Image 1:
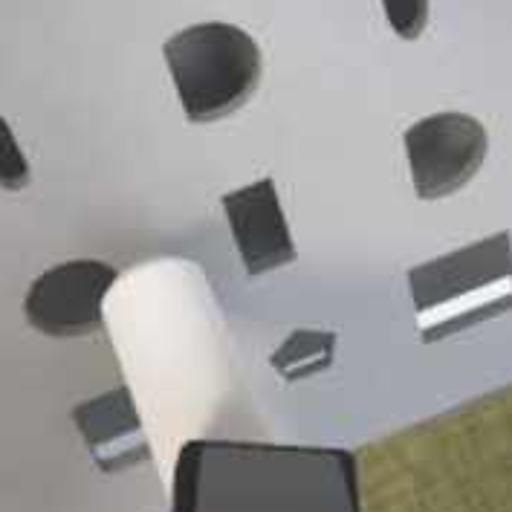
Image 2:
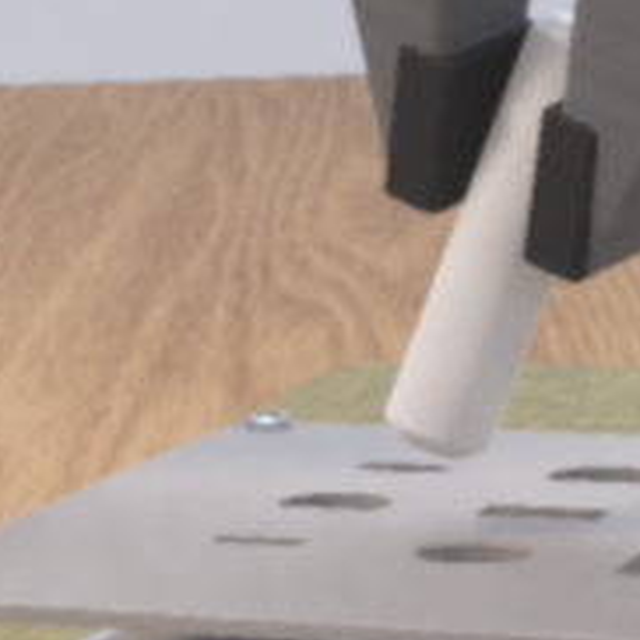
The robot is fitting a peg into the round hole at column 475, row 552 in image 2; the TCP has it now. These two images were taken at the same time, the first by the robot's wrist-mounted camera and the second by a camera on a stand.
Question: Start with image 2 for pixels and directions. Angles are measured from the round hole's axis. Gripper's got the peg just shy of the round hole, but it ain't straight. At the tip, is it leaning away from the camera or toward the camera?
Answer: Away
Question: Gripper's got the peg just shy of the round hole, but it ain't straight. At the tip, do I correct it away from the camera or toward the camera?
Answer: Toward
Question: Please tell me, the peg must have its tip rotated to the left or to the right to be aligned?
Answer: To the right.
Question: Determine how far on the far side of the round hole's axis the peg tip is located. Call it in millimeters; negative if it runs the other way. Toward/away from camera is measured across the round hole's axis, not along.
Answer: 10.3
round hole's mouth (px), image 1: x=77, y=301
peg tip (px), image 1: x=146, y=277
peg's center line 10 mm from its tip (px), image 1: x=182, y=367
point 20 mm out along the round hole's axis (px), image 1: x=107, y=447
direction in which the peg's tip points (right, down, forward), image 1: [-0.37, -0.72, 0.59]
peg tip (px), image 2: x=431, y=445
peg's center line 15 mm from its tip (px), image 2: x=487, y=298
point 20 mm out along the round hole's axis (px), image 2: x=475, y=338
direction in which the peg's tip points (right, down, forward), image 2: [-0.29, 0.89, 0.35]
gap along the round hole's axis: 8.4 mm
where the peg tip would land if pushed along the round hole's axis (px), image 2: x=431, y=532
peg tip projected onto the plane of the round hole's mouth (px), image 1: x=131, y=225
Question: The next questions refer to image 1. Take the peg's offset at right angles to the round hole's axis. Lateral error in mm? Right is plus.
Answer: 7.4 mm
